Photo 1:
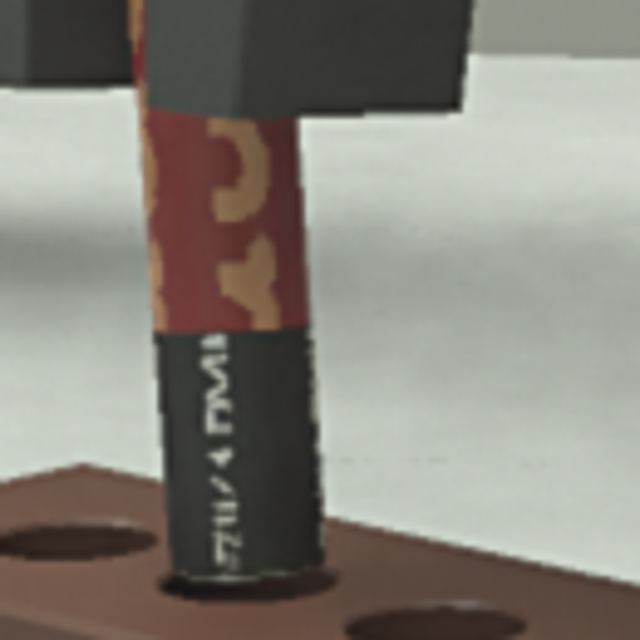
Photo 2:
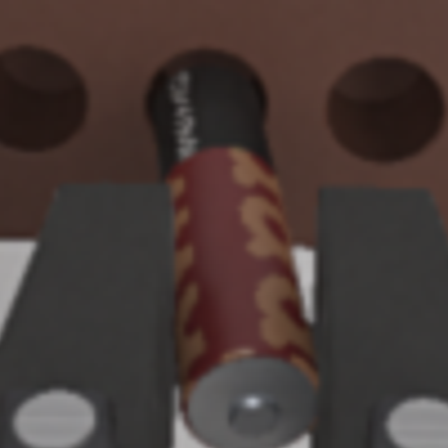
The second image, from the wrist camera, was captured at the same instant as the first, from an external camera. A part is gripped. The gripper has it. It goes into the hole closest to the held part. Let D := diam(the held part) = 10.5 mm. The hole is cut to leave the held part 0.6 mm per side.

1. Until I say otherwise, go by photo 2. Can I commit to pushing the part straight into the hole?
No. Swing the part's tail end 6° left and 4° closer to the camera, pivoting on its tip. Then guide it straight in.
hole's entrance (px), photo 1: (248, 580)
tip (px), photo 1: (249, 569)
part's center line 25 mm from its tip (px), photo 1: (223, 192)
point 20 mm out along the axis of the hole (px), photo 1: (233, 284)
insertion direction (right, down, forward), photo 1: [-0.01, 0.95, 0.32]
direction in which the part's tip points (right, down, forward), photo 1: [0.03, 0.98, 0.20]
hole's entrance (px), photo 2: (206, 105)
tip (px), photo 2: (206, 109)
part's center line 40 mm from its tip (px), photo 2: (247, 372)
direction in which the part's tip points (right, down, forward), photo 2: [-0.06, -0.72, 0.69]
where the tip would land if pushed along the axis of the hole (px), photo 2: (206, 106)
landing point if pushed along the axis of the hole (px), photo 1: (250, 580)
